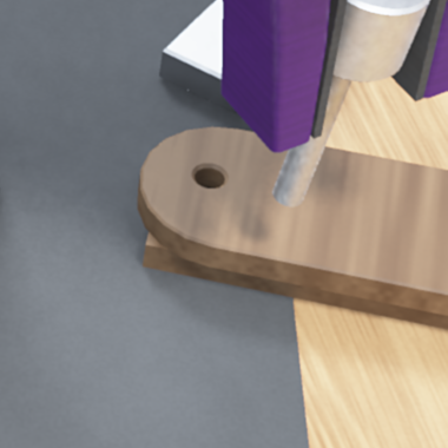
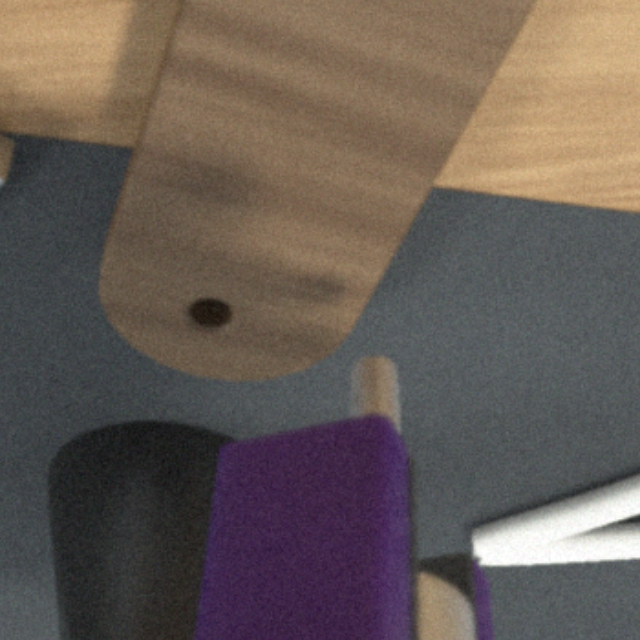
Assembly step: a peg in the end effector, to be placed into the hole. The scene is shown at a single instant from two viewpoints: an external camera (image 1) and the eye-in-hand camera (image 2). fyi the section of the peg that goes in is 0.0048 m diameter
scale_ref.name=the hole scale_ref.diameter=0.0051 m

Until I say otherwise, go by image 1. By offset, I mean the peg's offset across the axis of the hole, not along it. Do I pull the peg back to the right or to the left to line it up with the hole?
left

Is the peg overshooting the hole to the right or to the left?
right

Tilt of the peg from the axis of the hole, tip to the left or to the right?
Left

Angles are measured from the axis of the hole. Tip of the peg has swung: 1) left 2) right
1

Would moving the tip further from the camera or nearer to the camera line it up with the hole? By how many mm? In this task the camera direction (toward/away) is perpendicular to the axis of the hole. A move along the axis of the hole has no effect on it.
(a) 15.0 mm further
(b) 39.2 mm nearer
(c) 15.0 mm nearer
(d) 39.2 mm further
a

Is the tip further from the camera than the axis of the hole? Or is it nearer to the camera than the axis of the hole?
Nearer
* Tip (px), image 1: [287, 195]
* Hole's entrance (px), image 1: [210, 175]
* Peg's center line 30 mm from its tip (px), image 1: [346, 48]
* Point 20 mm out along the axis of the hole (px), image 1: [226, 84]
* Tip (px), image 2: [374, 373]
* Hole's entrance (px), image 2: [210, 316]
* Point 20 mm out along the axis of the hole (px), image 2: [194, 462]
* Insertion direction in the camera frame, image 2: [0.01, -0.80, 0.60]
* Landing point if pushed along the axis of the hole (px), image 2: [375, 278]
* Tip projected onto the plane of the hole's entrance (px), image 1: [274, 254]
